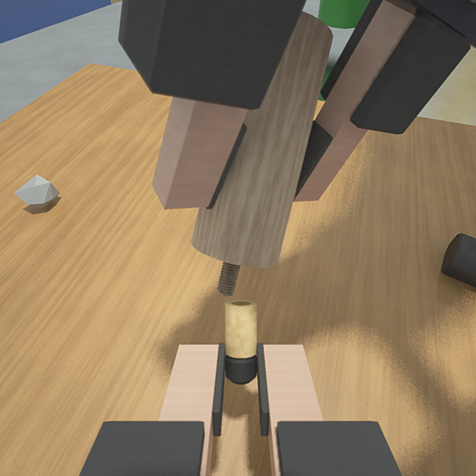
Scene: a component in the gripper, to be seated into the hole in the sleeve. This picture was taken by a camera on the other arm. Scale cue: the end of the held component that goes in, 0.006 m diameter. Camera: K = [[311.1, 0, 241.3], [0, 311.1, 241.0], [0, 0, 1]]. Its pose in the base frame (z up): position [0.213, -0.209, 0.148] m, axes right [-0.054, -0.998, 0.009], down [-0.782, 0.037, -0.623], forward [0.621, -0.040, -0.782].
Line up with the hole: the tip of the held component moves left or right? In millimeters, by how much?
Right, 5.3 mm
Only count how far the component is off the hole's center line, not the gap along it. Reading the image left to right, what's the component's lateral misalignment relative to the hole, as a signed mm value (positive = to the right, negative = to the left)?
-5.3 mm
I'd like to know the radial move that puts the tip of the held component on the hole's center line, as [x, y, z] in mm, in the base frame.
[-1.1, -5.3, 1.0]
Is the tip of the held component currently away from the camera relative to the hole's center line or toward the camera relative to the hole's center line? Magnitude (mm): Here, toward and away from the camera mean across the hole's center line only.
Away, 1.4 mm
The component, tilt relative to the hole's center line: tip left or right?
Left
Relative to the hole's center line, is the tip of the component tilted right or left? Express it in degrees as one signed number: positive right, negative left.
-13
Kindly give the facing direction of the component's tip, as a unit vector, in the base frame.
[-0.57, 0.25, -0.78]
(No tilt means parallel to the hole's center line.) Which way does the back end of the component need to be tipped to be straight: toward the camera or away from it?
The back end needs to be tipped away from the camera.
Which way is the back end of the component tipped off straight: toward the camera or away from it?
The back end is tipped toward the camera.
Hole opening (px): (241, 303)
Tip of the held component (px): (224, 292)
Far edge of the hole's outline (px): (240, 301)
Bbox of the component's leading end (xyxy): [216, 288, 233, 296]
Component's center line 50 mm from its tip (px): (261, 139)
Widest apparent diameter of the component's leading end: 17 px
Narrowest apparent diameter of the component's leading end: 7 px
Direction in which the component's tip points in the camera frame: [-0.23, 0.94, 0.24]
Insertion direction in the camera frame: [0.00, 1.00, 0.03]
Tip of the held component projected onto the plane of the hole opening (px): (225, 302)
